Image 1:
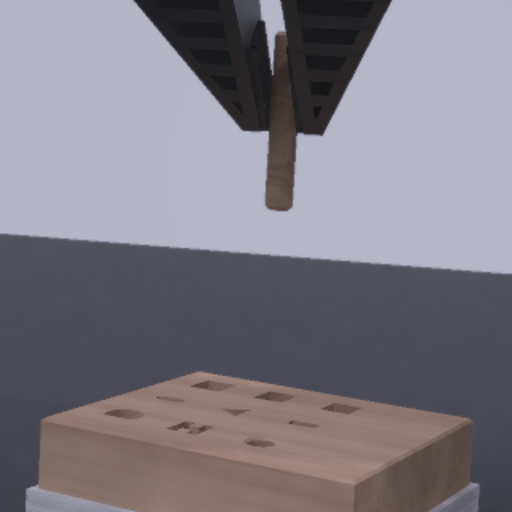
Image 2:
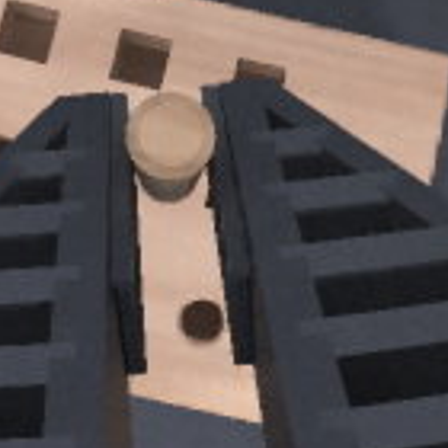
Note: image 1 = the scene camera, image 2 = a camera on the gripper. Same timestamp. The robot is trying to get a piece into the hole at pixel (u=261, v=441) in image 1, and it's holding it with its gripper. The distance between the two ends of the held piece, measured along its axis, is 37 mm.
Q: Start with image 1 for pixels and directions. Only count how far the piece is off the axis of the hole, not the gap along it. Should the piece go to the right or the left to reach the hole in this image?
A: The left
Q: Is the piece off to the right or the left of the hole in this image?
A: The right
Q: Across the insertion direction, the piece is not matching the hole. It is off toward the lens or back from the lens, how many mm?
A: Back from the lens, 17.2 mm.
